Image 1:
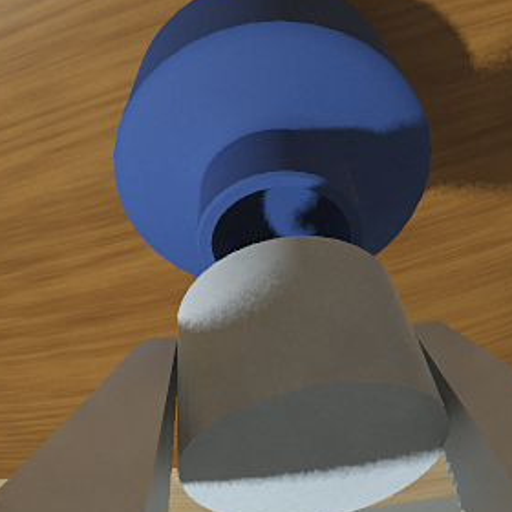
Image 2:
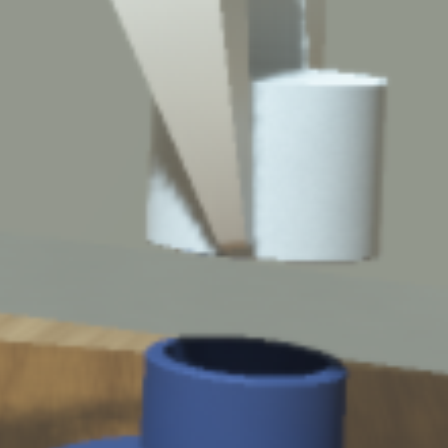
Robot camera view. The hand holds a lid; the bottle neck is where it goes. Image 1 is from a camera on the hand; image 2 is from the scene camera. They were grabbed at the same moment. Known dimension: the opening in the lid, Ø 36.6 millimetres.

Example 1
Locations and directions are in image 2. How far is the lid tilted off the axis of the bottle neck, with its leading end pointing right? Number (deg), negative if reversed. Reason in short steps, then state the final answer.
Leading end at (262, 247)
30 mm back along its center line: (269, 74)
If it were straight, that would be at (271, 76)
The difference has a component of 2.3 px left
At about 5.92 px/mm, that's 2.3 / 5.92 = 0.4 mm
Its tail end leans asin(0.4 / 30) = 1° that way, so its leading end points right
Final answer: 1

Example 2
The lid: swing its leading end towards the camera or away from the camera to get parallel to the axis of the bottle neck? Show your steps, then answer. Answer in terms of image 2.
If it were straight, the lid would be seen about 79° from end-on
It's seen about 83° from end-on
Its tail end leans 83 - 79 = 4° away from the camera, so its leading end points towards the camera
Final answer: away

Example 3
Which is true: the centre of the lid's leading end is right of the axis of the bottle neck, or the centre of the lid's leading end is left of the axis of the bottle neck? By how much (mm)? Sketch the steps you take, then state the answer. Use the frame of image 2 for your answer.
Leading end at (262, 247), bottle neck at (245, 357)
Gap along the axis ≈ 19.8 mm
Pushed straight on, it lands at (256, 358)
Its miss has a component of 10.9 px right
Scale that way ≈ 5.9 px/mm
Offset = 10.9 / 5.9 = 1.8 mm
Final answer: 1.8 mm right

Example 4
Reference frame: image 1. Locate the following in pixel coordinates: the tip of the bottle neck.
(281, 244)

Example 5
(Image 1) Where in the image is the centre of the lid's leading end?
(288, 322)

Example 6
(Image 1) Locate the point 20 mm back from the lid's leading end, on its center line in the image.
(306, 411)

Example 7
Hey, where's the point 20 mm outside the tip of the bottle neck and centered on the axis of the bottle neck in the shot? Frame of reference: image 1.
(288, 316)

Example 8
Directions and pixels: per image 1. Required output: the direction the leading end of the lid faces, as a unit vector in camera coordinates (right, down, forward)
[-0.06, -0.45, 0.89]

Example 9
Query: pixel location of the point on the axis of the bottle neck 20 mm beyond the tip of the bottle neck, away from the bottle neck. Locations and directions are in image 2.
(251, 244)

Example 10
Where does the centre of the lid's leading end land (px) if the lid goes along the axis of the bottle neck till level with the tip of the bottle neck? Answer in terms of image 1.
(281, 251)

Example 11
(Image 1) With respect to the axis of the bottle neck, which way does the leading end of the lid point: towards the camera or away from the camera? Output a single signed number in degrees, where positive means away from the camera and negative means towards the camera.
1
